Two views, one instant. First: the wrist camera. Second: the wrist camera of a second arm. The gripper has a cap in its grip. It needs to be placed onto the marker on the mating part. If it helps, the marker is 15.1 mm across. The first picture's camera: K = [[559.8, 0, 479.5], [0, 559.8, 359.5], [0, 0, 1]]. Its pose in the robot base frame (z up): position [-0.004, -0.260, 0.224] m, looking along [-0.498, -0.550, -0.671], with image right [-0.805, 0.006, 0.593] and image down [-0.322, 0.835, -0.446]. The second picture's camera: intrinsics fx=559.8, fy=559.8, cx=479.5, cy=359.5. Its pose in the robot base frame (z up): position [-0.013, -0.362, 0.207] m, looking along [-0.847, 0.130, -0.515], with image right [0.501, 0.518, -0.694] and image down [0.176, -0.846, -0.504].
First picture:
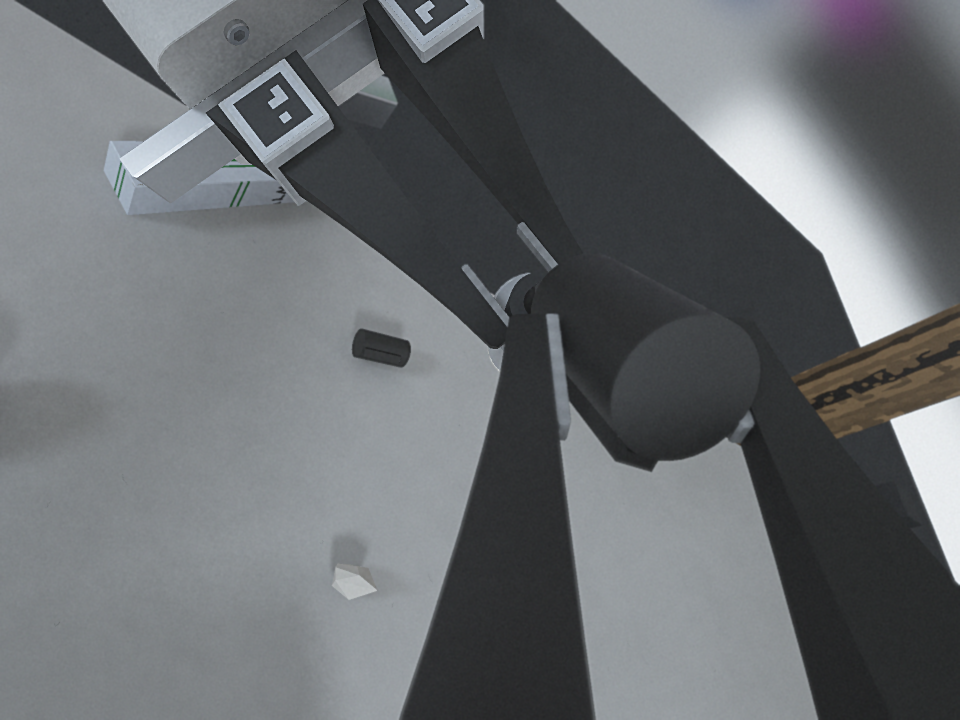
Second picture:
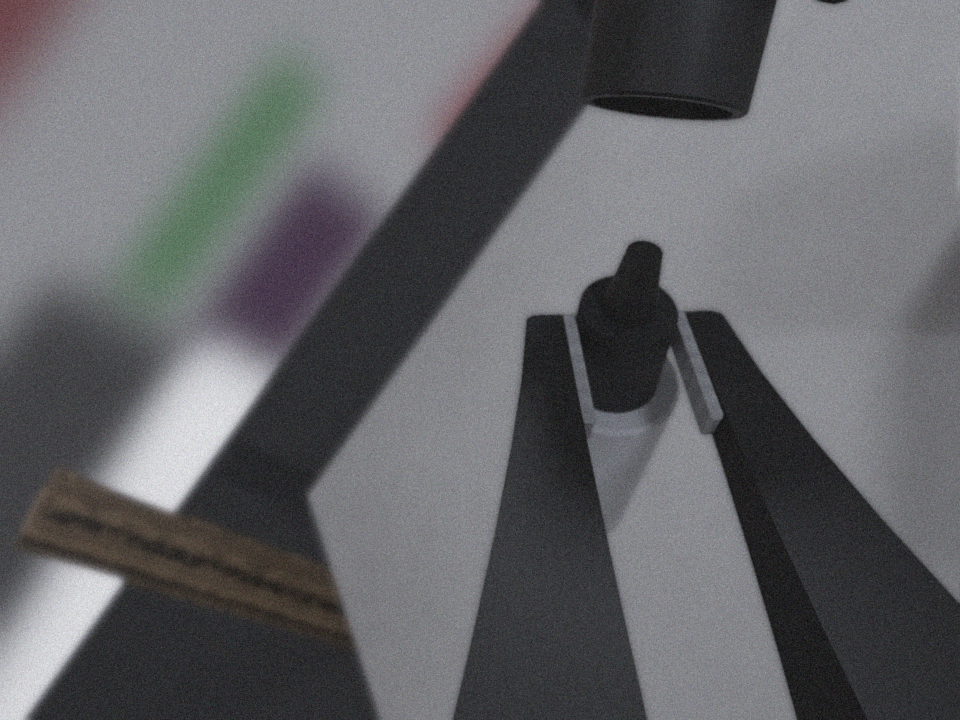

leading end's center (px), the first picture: (583, 308)
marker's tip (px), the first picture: (546, 290)
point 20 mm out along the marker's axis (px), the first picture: (559, 258)
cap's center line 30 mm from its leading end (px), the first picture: (674, 382)
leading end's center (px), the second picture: (660, 108)
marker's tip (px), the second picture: (644, 251)
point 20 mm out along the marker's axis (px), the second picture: (691, 89)
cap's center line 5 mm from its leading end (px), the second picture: (670, 60)
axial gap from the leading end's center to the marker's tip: 14.0 mm
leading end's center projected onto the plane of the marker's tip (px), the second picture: (634, 211)
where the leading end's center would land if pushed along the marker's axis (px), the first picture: (571, 324)

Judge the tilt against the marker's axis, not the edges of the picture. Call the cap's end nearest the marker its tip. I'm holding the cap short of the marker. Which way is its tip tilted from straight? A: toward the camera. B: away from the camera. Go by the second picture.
A

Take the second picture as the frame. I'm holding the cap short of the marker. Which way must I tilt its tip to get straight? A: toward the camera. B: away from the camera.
B

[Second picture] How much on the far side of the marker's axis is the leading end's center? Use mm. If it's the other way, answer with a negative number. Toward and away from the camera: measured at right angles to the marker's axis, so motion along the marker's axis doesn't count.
7.9

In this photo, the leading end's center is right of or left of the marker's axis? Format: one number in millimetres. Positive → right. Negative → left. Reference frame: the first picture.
4.7

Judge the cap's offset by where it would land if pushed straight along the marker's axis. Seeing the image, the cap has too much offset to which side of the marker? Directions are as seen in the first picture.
The right
